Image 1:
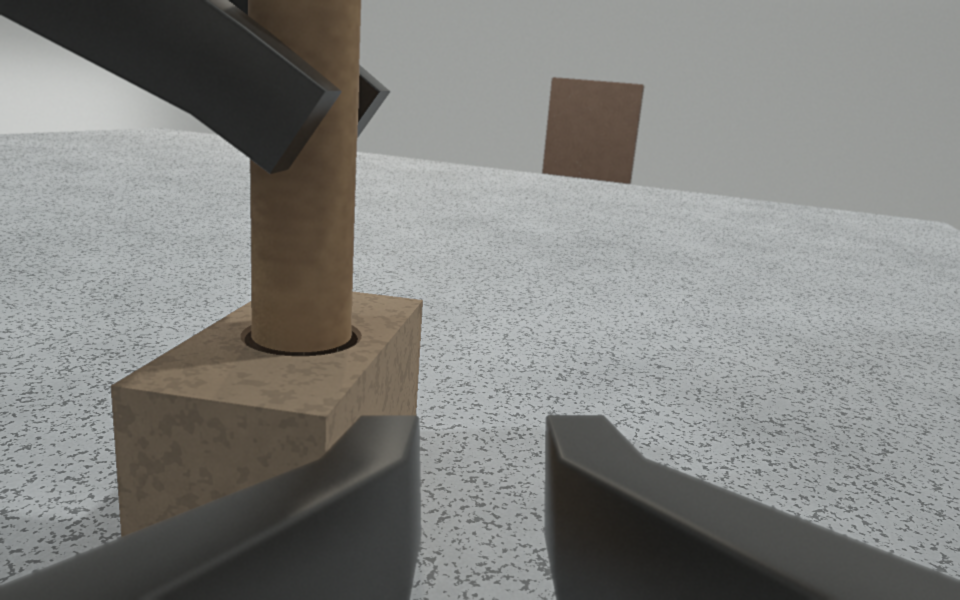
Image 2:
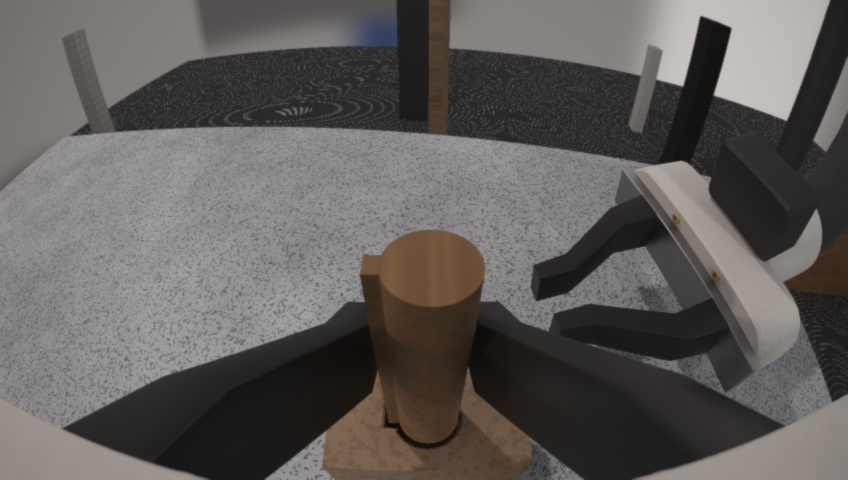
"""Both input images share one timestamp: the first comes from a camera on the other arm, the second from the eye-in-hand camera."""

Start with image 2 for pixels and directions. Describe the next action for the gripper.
It's lined up and straight, so push it straight in.
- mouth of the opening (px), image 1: (302, 334)
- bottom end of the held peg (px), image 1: (302, 334)
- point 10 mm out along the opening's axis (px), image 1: (302, 286)
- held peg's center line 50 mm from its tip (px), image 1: (304, 74)
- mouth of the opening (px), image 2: (427, 416)
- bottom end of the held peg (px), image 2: (428, 416)
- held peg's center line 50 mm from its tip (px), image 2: (430, 332)
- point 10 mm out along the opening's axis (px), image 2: (427, 404)
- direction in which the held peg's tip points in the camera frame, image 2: [0.00, 0.74, 0.67]
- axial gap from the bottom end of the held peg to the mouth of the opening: 0.2 mm
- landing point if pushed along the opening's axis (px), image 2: (428, 416)
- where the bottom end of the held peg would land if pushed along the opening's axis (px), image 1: (302, 335)
